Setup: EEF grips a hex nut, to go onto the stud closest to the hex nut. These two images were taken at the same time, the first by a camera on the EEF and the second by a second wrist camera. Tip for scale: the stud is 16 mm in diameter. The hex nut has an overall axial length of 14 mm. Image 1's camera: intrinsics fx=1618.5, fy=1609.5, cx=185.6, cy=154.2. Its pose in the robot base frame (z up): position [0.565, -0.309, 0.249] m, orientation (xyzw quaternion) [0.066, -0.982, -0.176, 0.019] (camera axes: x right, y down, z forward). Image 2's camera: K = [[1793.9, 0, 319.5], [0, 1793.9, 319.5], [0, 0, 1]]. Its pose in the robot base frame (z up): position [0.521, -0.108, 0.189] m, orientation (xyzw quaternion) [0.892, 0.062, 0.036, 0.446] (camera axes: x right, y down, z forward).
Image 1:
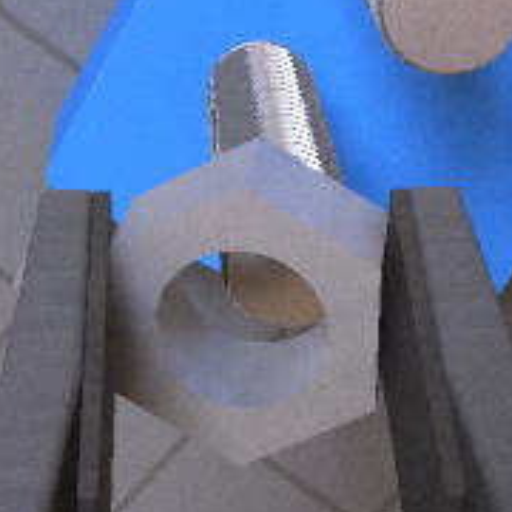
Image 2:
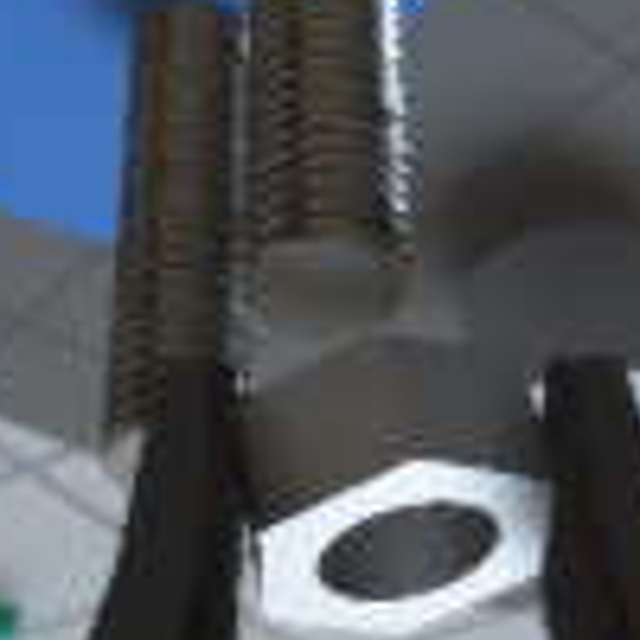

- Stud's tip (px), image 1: [292, 268]
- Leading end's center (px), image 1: [259, 270]
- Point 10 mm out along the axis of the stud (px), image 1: [299, 307]
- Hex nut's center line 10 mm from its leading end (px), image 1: [246, 313]
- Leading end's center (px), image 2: [375, 424]
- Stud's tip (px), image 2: [326, 294]
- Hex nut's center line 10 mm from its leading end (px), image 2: [399, 517]
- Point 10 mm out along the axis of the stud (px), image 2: [328, 383]
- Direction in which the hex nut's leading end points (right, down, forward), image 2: [-0.19, -0.78, 0.60]
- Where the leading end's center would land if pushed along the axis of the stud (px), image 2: [372, 325]
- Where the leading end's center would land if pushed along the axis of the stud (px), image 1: [253, 227]
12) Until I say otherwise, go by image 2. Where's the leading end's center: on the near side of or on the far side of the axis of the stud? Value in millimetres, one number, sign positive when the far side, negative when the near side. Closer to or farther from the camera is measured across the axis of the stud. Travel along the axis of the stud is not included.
5.0
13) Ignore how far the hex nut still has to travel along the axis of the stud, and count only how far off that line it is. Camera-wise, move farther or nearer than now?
Nearer
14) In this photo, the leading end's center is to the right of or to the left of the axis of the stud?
Right
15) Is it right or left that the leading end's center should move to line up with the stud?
Left
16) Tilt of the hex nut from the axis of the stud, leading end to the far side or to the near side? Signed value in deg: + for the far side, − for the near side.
0
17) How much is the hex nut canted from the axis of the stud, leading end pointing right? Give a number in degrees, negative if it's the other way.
-11
